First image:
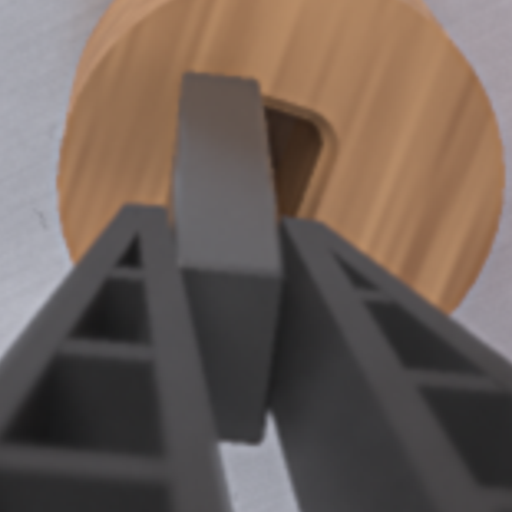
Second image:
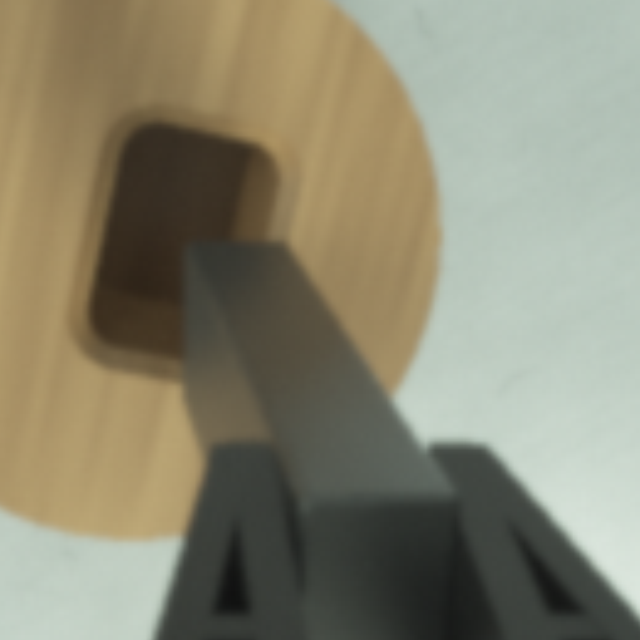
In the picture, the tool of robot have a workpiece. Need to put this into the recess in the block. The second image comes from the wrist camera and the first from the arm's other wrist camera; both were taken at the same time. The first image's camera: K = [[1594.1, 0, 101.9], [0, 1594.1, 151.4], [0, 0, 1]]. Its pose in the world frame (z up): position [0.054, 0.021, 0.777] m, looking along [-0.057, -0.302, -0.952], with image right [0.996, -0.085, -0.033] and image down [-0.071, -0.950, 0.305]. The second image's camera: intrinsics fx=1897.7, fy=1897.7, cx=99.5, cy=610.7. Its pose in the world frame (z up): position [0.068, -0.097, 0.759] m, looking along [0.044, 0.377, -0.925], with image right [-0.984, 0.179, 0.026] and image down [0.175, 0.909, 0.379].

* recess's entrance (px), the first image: (246, 190)
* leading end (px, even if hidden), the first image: (214, 136)
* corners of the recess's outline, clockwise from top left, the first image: (217, 94), (332, 130), (274, 282), (162, 247)
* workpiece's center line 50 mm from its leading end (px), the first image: (216, 257)
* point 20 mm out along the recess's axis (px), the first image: (254, 240)
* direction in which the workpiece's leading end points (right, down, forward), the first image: [0.06, -0.28, 0.96]
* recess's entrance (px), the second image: (183, 250)
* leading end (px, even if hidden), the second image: (235, 324)
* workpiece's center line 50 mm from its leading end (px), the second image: (311, 485)
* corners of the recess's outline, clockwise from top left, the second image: (128, 116), (291, 151), (235, 377), (78, 345)
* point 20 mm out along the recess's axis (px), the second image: (197, 292)
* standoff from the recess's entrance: 0.9 mm
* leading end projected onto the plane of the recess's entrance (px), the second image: (234, 322)
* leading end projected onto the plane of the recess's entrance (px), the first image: (213, 134)
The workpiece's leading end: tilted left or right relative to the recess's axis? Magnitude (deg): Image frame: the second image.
left, 2°
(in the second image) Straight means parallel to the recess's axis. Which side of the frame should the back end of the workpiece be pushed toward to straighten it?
Left
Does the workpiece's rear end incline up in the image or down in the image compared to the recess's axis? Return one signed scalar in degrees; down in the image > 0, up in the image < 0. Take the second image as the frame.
1
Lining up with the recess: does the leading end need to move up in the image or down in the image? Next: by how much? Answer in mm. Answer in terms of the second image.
up, 7.8 mm
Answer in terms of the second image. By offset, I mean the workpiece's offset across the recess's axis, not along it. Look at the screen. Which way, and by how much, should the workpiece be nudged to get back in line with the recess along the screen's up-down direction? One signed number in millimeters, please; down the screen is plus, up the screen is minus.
-7.8 mm
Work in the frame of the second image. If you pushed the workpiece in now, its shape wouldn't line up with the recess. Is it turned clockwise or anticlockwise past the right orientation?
It's turned anticlockwise past it.
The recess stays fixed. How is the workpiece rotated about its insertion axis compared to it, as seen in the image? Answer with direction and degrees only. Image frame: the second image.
counterclockwise 12 degrees
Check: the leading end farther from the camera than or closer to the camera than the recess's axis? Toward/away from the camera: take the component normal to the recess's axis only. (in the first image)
closer
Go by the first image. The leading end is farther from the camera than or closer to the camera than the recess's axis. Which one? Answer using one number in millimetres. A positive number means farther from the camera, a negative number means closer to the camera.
-8.9
